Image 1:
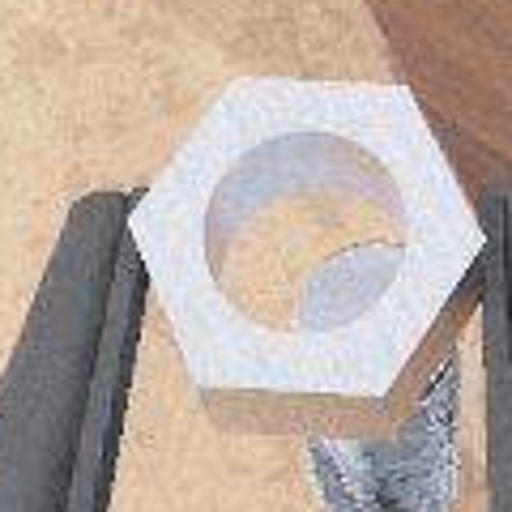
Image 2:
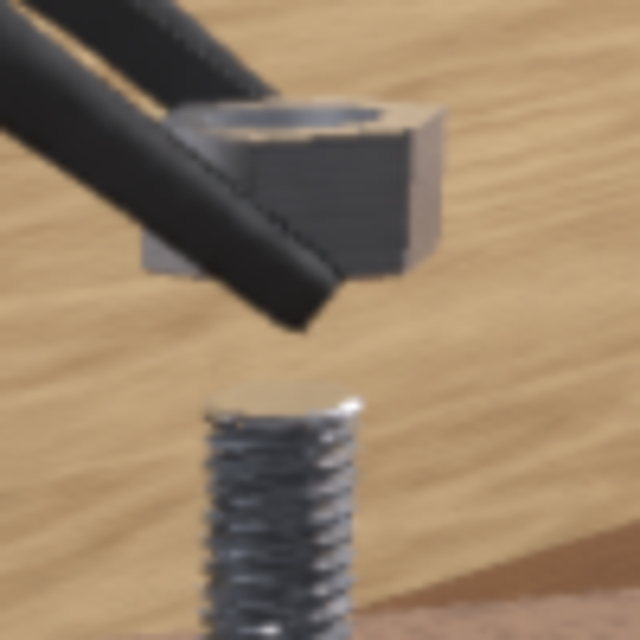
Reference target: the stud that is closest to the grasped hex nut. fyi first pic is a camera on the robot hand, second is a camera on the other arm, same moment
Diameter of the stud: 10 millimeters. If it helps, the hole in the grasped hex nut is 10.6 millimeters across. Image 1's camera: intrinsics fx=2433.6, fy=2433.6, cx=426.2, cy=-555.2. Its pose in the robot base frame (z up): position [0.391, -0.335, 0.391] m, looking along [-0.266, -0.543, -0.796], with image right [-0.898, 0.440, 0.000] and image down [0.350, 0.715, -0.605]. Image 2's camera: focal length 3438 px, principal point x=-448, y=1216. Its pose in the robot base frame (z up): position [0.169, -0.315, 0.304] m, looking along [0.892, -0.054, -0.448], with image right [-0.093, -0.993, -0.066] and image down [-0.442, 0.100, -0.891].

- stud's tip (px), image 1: x=375, y=323
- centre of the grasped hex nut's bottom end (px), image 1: x=317, y=284
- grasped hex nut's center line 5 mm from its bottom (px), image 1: x=310, y=253
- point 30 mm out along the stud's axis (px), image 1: x=364, y=120
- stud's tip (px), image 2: x=281, y=397
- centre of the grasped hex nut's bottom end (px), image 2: x=290, y=262
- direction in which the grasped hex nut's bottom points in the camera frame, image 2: [0.05, 0.91, 0.42]
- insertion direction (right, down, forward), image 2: [0.07, 0.89, 0.45]
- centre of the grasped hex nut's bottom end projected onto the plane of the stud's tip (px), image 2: x=286, y=385
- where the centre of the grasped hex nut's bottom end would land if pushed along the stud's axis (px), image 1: x=322, y=327

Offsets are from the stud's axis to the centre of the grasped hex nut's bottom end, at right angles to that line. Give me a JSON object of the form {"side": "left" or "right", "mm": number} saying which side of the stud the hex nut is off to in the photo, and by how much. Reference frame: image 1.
{"side": "left", "mm": 3.0}

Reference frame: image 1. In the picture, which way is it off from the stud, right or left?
left

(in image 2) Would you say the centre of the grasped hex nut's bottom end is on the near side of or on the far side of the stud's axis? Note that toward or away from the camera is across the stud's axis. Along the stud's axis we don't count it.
far side

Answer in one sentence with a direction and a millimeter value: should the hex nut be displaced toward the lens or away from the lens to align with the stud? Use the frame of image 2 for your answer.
It should be displaced 3.0 mm toward the lens.
